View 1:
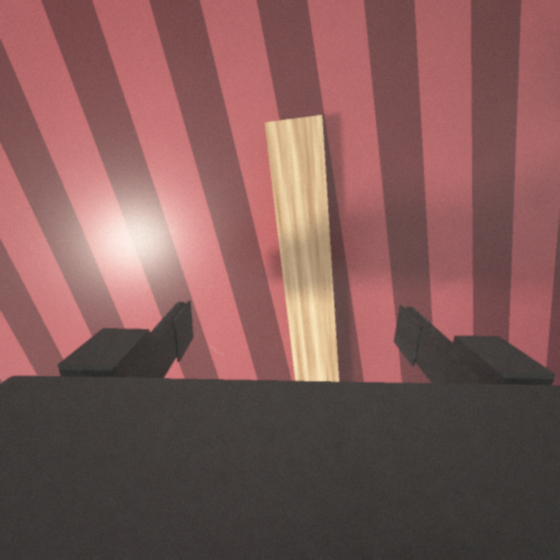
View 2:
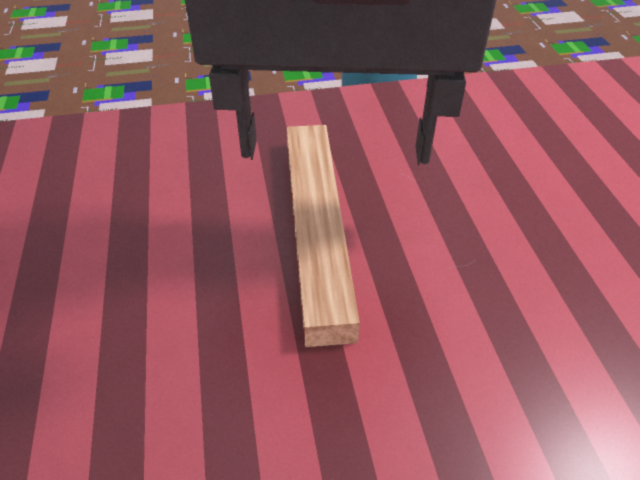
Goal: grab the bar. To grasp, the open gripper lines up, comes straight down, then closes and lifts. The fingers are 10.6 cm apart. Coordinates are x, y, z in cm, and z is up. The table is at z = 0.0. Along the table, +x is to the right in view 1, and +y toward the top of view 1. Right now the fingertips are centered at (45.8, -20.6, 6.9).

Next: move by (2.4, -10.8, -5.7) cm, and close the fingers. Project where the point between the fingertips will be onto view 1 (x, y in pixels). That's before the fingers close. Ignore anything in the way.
(318, 408)

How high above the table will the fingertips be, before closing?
1.2 cm

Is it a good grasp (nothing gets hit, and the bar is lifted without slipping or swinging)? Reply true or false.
false
